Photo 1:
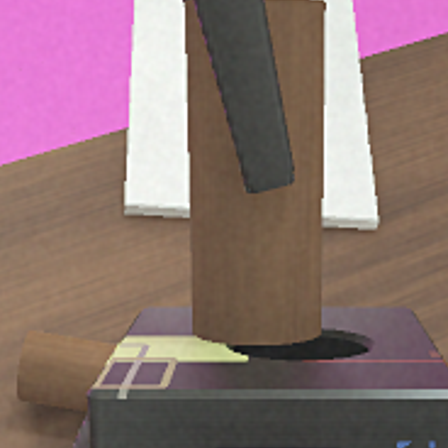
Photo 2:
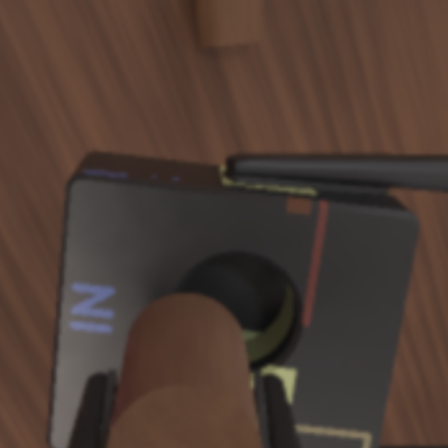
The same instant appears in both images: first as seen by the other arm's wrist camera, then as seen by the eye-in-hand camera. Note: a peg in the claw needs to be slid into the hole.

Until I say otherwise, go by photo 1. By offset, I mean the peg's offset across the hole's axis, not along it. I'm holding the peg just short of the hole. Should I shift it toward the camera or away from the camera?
I should shift it toward the camera.
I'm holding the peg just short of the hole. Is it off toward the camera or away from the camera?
It's off away from the camera.
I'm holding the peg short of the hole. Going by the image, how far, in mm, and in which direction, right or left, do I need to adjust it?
6.2 mm, right
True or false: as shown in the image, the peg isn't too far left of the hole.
False
